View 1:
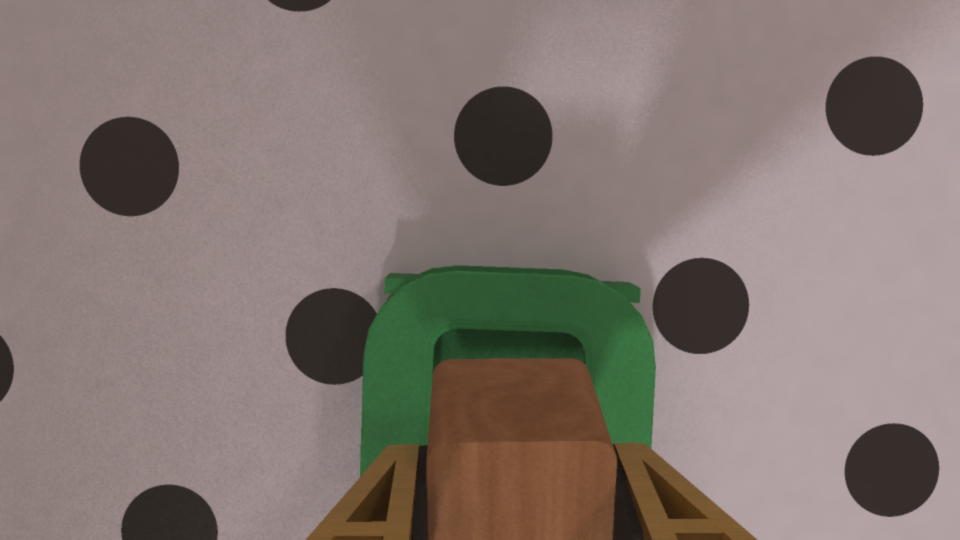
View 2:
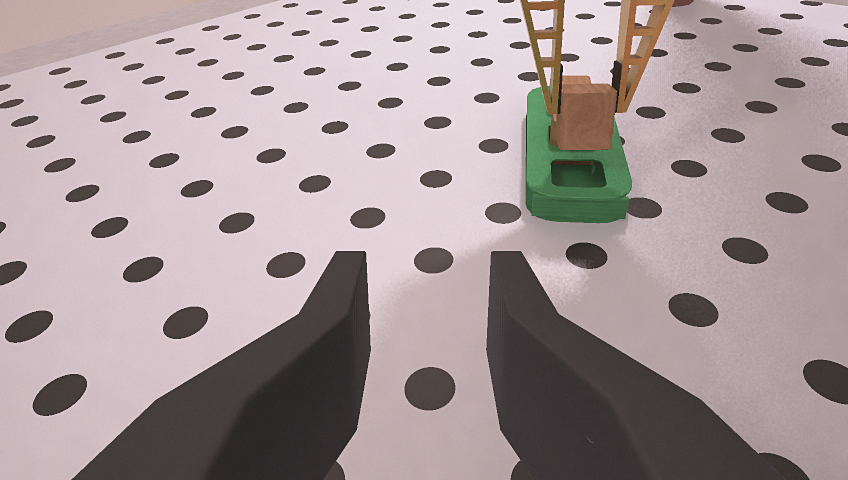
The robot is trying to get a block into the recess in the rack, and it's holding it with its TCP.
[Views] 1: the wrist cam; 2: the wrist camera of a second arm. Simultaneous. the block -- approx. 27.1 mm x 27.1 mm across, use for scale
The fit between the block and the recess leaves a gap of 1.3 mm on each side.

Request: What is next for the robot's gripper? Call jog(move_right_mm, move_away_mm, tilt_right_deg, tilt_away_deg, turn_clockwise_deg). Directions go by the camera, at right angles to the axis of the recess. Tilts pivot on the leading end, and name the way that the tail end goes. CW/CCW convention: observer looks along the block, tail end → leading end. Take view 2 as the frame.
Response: jog(-0.3, 0.0, 3, -13, 2)
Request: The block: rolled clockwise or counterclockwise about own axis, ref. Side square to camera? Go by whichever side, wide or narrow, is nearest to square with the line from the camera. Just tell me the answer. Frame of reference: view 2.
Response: Counterclockwise
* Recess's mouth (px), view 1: (507, 406)
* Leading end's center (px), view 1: (510, 429)
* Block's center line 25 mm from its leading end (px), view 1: (518, 507)
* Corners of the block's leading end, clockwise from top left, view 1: (432, 358), (590, 357), (584, 496), (434, 497)
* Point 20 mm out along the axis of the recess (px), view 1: (512, 432)
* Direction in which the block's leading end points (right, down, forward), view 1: [-0.02, -0.30, 0.95]
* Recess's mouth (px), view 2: (577, 171)
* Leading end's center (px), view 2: (582, 143)
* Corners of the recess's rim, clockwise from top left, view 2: (550, 157), (602, 158), (608, 186), (552, 185)
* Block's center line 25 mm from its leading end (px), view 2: (585, 97)
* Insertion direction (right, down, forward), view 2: [0.07, 0.78, 0.62]
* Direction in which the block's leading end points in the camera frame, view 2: [0.04, 0.91, 0.42]
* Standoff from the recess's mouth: 18.2 mm
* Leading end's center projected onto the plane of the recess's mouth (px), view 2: (578, 171)
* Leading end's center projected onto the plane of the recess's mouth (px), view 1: (505, 406)
